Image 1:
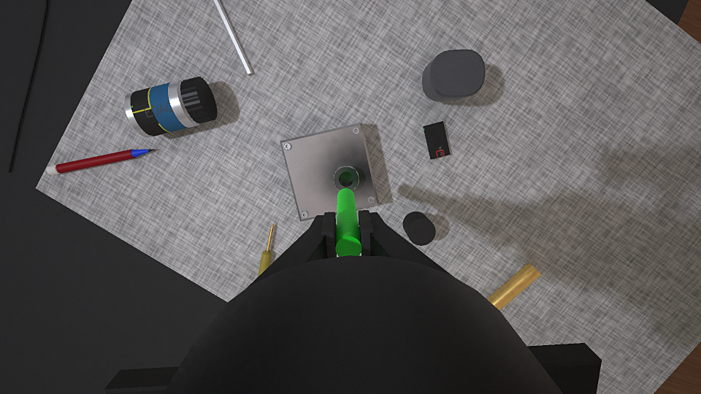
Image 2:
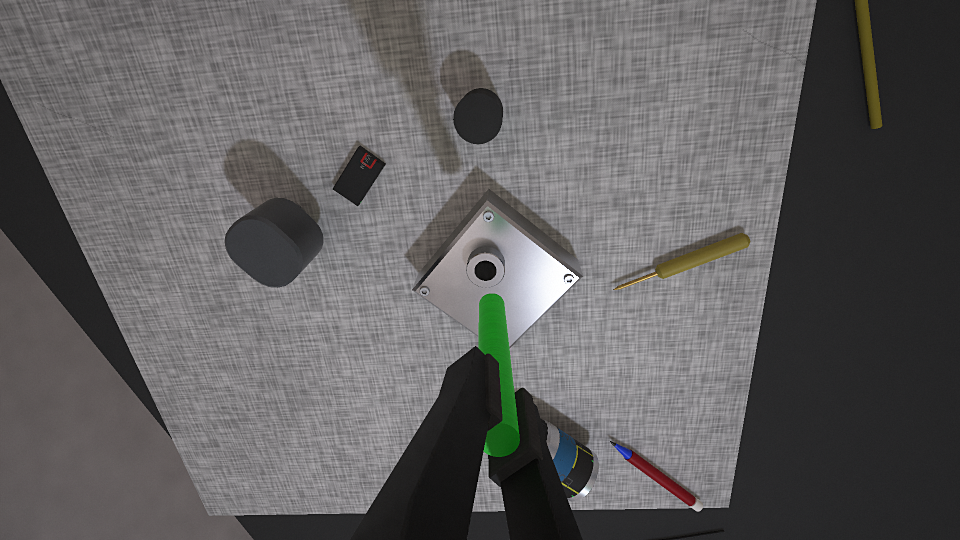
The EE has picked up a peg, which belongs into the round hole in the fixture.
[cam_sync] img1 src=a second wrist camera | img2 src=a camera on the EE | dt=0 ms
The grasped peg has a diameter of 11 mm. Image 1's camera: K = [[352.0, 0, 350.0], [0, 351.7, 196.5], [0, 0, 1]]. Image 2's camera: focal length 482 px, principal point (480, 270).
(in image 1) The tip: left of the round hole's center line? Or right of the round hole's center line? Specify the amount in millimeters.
right, 0.2 mm
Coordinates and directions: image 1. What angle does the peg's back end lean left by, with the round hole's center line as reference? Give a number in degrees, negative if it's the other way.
-1
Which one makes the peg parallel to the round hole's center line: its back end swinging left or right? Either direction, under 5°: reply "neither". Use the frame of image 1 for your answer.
neither
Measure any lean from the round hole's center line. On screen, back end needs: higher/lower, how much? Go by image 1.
Higher, 5°
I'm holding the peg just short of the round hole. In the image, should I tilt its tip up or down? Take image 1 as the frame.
Down
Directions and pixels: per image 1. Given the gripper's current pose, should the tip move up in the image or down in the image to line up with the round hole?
up
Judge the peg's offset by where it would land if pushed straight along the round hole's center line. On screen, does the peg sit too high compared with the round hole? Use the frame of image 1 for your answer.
No
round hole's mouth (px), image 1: (346, 179)
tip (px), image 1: (345, 196)
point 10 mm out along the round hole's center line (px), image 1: (346, 180)
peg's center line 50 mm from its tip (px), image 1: (347, 221)
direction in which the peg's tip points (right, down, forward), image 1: [-0.03, -0.26, 0.97]
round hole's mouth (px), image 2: (485, 270)
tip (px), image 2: (491, 305)
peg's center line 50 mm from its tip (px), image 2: (495, 368)
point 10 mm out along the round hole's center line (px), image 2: (484, 279)
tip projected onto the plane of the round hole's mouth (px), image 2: (494, 263)
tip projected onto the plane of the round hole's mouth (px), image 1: (346, 187)
